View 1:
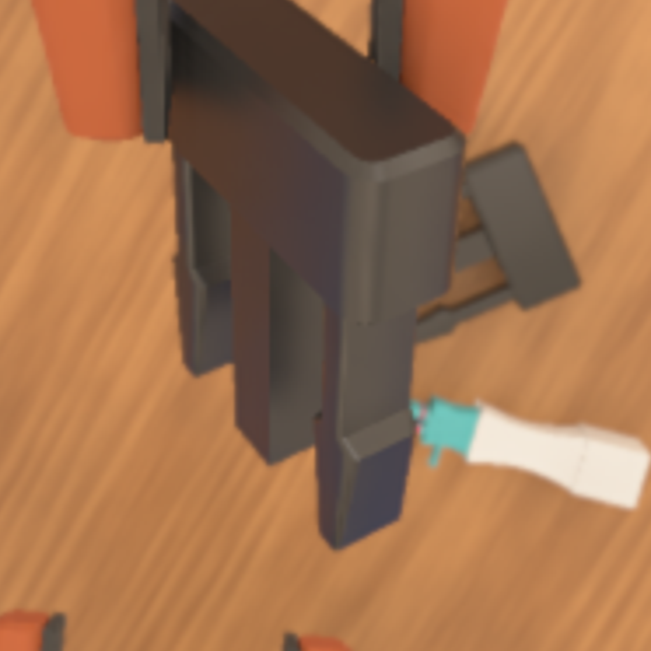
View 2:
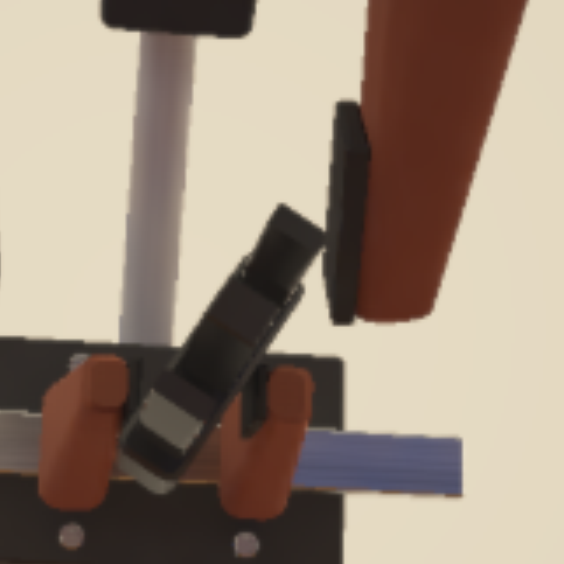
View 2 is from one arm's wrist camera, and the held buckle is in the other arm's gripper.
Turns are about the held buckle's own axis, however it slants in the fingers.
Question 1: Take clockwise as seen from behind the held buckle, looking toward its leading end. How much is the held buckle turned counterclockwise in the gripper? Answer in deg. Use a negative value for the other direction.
31
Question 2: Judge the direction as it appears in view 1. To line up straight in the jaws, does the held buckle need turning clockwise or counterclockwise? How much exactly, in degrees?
31° clockwise
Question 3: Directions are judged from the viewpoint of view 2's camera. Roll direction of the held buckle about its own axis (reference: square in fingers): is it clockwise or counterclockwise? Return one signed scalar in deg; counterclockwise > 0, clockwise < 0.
-31
